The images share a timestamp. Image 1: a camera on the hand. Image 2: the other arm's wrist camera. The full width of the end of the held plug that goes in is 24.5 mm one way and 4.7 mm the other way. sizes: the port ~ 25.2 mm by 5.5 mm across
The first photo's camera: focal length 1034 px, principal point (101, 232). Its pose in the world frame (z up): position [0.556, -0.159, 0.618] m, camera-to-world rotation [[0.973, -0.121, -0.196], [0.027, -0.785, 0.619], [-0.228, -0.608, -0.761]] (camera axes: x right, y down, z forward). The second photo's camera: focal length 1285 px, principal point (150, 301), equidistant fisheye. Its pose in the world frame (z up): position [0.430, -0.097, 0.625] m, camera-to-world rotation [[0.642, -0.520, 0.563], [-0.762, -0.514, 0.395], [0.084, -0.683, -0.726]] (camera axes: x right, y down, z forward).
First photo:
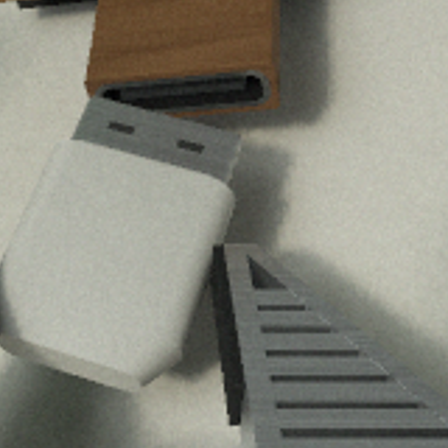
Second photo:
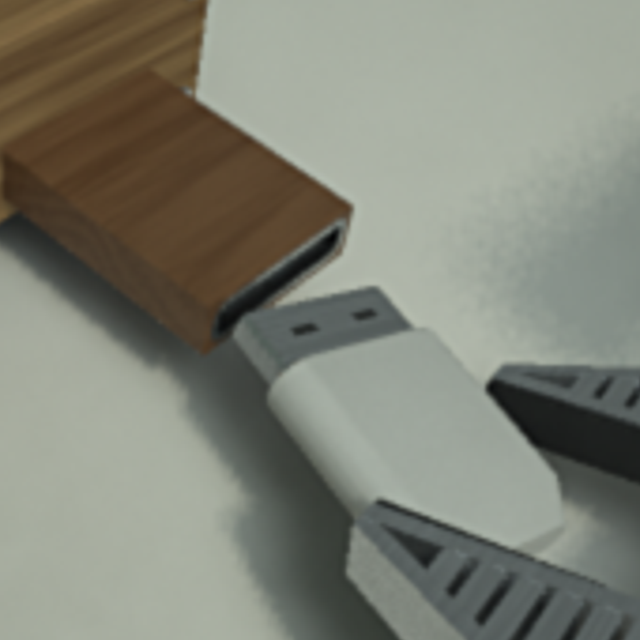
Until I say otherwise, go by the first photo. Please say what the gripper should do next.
Tilt the held plug's back end 13.5 deg to the right and 5.9 deg nearer to the camera, pivoting on its tip. Turn it 13.1 deg anticlockwise, as seen from its back end. Shift the held plug 0.0022 m to the right. Then push it straight in.

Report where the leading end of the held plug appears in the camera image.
(164, 123)

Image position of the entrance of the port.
(181, 94)

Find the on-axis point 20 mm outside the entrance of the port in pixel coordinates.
(173, 193)

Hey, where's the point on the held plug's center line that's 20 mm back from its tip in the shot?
(122, 228)

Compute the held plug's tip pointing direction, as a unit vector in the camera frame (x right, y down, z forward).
[0.33, -0.81, 0.49]

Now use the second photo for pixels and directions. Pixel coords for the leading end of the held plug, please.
(307, 309)

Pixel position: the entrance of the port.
(281, 278)

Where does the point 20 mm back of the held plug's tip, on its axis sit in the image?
(398, 421)

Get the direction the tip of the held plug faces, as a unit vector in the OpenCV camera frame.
[-0.50, -0.68, 0.53]

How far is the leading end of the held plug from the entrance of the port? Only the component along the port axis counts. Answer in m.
0.0064 m

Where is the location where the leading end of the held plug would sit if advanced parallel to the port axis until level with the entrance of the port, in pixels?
(271, 282)

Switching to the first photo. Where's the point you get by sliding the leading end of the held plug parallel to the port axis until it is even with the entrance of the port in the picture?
(167, 93)

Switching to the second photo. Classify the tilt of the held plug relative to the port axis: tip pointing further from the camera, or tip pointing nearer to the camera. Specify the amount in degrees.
7.7 deg further

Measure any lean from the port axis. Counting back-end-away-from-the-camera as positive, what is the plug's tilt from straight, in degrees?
-7.7 degrees

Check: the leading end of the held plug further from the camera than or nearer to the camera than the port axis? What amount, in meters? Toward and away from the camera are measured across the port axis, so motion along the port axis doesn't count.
0.0019 m nearer

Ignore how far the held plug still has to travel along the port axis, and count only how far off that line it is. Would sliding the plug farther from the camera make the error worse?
No
